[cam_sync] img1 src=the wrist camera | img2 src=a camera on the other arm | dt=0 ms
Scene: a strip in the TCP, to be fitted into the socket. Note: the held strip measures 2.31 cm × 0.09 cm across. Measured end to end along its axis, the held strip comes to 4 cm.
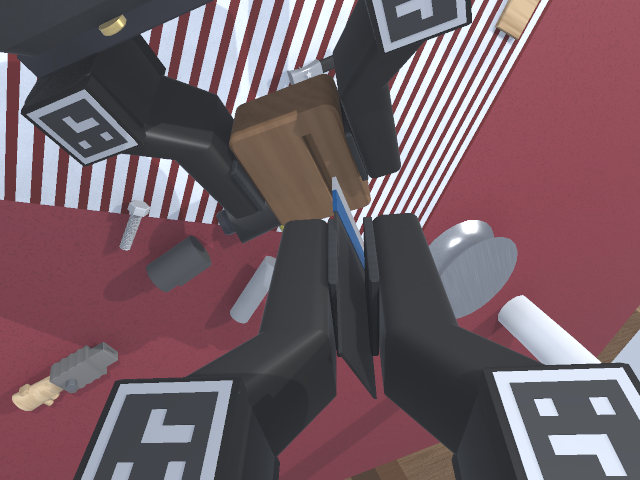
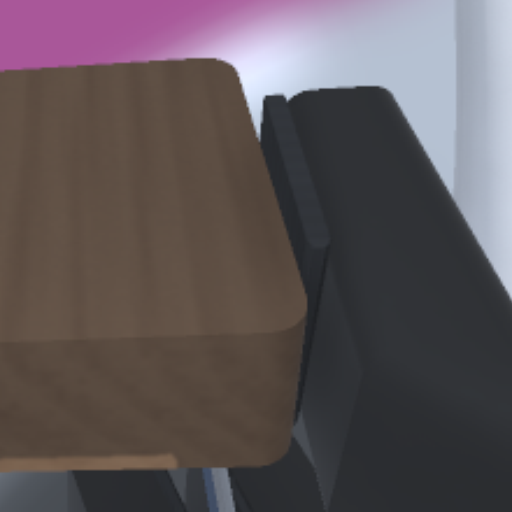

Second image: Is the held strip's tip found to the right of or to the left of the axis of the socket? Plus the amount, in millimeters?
right, 6.2 mm
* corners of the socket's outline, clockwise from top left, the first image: (302, 137), (310, 134), (340, 200), (334, 202)
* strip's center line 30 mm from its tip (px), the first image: (356, 327)
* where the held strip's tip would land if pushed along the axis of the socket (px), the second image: (221, 309)
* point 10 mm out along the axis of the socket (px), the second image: (155, 376)
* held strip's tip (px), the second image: (215, 433)
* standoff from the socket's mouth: 18.5 mm
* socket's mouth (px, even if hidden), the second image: (154, 306)
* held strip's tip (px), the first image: (348, 211)
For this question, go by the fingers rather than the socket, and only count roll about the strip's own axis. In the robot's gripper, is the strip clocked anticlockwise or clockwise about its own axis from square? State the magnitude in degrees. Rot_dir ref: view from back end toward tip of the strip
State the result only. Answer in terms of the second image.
anticlockwise, 14°
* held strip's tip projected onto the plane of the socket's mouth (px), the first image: (343, 162)
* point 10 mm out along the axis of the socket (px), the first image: (324, 196)
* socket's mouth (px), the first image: (323, 171)
